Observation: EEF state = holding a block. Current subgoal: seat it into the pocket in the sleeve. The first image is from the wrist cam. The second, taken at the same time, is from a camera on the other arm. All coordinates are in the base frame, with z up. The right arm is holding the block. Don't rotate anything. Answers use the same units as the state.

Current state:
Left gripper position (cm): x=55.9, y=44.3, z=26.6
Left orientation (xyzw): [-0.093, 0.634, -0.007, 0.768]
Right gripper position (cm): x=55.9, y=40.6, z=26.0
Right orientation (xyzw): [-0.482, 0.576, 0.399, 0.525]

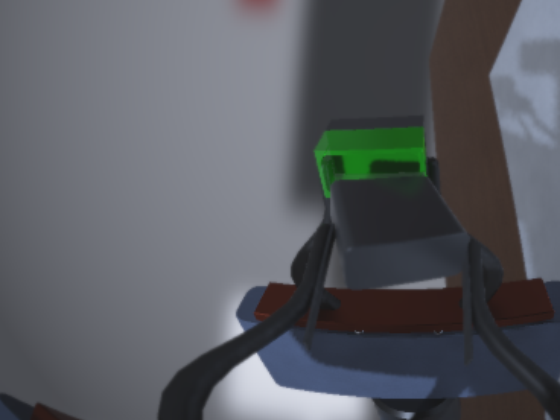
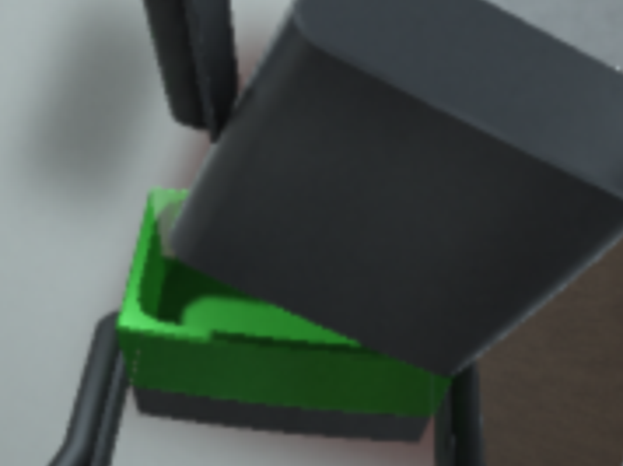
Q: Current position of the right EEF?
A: x=55.9, y=40.6, z=26.0

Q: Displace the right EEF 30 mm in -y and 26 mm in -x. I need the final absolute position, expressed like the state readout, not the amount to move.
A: x=53.3, y=37.6, z=26.0

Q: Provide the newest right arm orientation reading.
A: [-0.482, 0.576, 0.399, 0.525]
